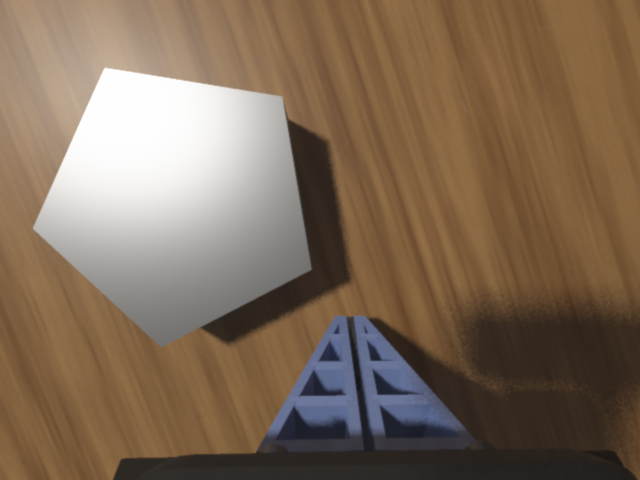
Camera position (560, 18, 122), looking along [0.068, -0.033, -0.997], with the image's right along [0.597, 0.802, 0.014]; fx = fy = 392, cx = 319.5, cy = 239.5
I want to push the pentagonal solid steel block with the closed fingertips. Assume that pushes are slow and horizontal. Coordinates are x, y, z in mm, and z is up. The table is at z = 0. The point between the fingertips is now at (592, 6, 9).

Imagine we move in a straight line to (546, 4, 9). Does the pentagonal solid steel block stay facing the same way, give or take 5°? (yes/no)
no

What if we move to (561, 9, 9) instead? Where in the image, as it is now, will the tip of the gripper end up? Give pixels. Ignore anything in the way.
(292, 232)
